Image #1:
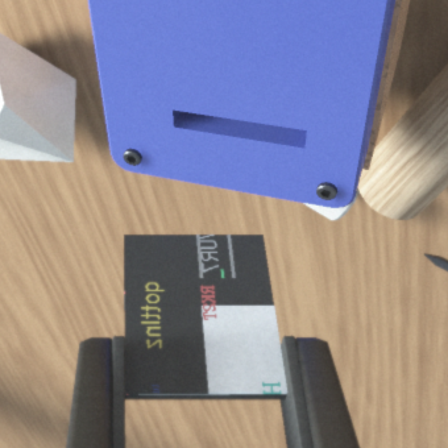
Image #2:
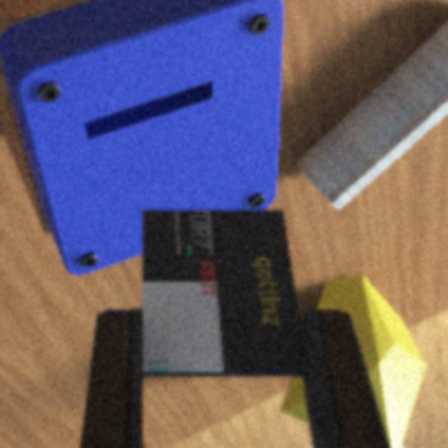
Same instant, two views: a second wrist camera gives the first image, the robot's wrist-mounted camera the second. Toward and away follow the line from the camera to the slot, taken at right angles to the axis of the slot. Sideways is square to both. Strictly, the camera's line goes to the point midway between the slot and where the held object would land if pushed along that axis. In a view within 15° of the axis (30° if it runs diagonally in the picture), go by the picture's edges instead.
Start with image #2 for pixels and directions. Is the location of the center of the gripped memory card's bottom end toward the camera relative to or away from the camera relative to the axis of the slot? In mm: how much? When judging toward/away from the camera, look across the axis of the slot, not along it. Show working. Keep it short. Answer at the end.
Image #2: leading end at (212, 212), slot at (150, 110)
Image #1: leading end at (193, 237), slot at (237, 128)
Let g be the gap along the axis, d the offset away from image #2's camera, and s the offset to the right in image #2
s ≈ -0.1 mm
In image #2 it looks 20.1 mm out along the axis: 0.68 g + 0.73 d = 20.1
In image #1 it looks 19.8 mm out along the axis: 0.68 g - 0.6 d + 0.42 s = 19.8
Solving: g = 29.4 mm, d = 0.2 mm
So: Away, 0.2 mm

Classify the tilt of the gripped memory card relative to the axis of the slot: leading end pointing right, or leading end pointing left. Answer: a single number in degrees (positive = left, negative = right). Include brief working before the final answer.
Leading end at (212, 212)
30 mm back along its center line: (224, 363)
If it were straight, that would be at (294, 347)
The difference has a component of 68.0 px left
At about 6.77 px/mm, that's 68.0 / 6.77 = 10.0 mm
Its rear end leans asin(10.0 / 30) = 19° that way, so its leading end points right
So: -19

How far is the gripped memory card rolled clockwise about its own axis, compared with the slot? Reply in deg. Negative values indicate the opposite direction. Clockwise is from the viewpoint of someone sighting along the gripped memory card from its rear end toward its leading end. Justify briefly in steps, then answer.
Across its leading end, its midline runs from (141, 212) to (282, 212)
Matched to the slot, that would run from (142, 217) to (283, 207)
So it's rolled about 6° clockwise
So: +6
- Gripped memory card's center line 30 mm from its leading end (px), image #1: (204, 385)
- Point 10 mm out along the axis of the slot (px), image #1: (223, 163)
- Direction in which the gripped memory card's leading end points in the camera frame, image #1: [0.00, -0.79, 0.62]
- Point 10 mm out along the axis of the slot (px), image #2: (169, 142)
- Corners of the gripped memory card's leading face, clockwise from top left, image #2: (141, 208), (283, 208), (281, 216), (141, 216)
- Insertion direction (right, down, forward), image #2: [-0.35, -0.71, 0.62]
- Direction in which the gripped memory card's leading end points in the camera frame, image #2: [0.00, -0.79, 0.62]
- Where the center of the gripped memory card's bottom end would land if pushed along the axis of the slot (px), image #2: (150, 111)
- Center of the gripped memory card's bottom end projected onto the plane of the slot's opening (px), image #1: (237, 127)

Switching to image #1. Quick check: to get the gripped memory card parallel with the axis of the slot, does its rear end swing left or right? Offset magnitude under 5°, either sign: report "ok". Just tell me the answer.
Left

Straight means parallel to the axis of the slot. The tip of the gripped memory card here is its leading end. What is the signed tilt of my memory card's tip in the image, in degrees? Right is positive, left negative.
-19°
